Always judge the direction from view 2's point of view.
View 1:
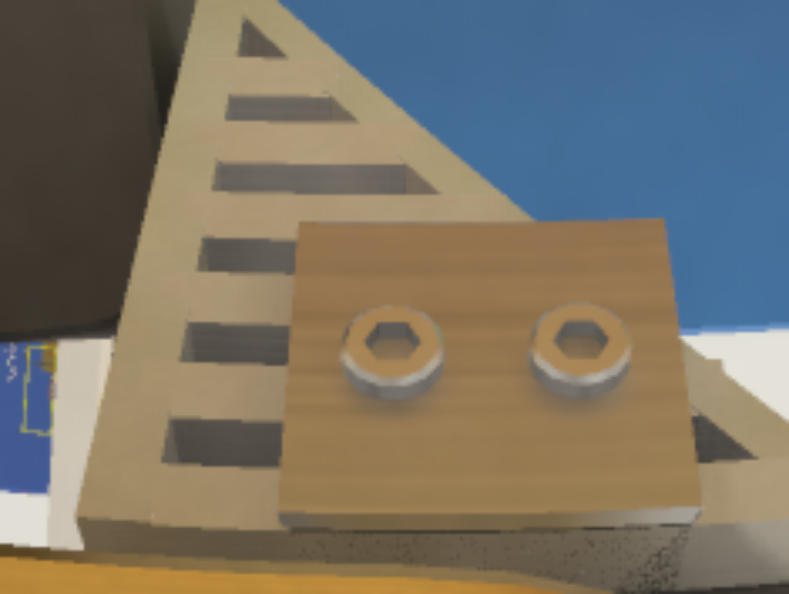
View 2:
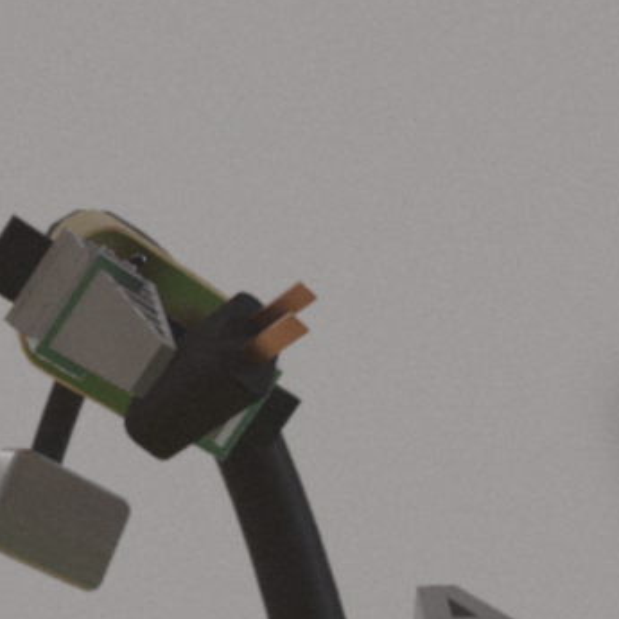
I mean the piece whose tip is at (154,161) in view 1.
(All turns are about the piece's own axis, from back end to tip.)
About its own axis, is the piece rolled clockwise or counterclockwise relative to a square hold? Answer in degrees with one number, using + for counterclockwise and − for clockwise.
-10
